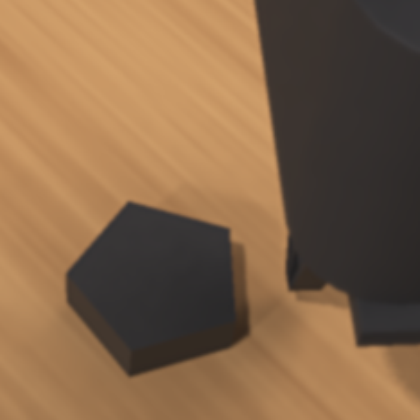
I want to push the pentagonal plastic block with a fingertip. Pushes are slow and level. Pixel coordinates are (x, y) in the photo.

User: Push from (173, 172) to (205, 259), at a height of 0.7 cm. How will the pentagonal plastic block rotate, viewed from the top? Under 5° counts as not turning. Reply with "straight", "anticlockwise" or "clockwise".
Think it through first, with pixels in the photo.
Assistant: In the photo, it goes mostly down.
The center of mass is at (156, 287).
The push's line passes right of the center of mass.
Pushing down, right of the center of mass, turns it clockwise.
Answer: clockwise
